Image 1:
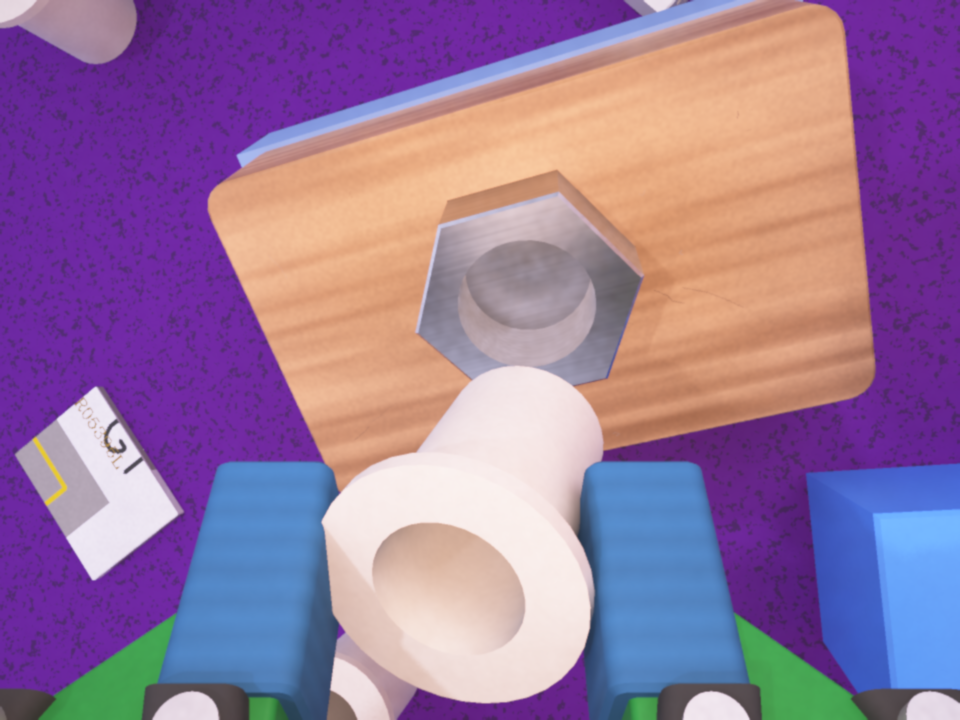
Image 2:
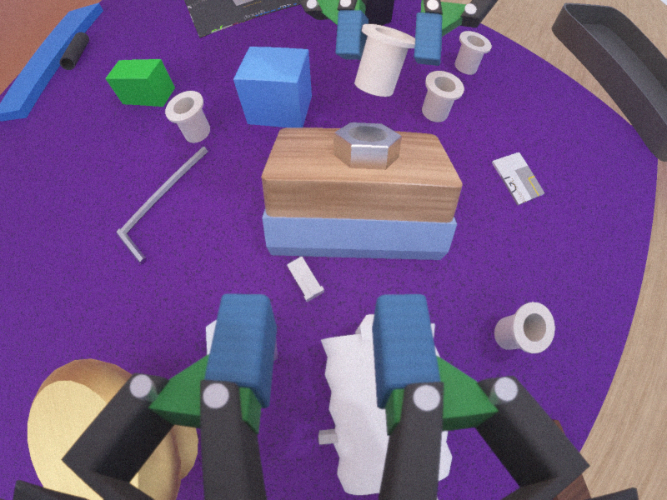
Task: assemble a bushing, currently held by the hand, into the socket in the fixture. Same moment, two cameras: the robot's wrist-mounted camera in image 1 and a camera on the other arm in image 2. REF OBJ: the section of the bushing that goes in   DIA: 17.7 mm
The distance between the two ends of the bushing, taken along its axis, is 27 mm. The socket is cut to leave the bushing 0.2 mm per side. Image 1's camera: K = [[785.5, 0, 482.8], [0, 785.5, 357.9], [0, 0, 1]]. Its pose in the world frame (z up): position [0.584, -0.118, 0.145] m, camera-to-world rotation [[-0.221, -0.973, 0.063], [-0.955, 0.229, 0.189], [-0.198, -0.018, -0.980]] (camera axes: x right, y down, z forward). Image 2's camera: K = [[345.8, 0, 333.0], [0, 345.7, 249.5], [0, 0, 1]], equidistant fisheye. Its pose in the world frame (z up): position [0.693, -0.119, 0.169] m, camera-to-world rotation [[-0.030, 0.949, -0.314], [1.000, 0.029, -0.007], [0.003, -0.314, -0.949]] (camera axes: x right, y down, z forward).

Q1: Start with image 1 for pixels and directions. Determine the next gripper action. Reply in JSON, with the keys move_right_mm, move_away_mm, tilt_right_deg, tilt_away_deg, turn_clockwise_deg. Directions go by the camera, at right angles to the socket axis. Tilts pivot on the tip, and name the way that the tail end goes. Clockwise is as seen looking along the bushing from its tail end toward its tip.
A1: {"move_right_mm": -0.4, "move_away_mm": -7.4, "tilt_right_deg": 13, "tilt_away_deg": 4, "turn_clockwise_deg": 0}
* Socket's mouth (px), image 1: [526, 306]
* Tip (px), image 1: [524, 438]
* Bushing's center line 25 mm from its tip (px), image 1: [453, 578]
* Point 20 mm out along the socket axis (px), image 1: [523, 379]
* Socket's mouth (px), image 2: [368, 133]
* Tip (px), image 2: [373, 87]
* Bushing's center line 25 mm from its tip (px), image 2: [389, 36]
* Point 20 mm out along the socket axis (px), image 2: [370, 91]
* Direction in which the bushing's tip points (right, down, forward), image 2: [-0.21, 0.63, 0.75]
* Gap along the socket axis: 20.2 mm
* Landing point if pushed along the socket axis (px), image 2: [371, 127]
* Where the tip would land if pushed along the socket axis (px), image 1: [527, 356]

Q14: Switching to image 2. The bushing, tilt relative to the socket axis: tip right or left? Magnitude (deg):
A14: Left, 12°

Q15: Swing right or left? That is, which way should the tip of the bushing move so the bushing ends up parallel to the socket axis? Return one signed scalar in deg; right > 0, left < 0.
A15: 12
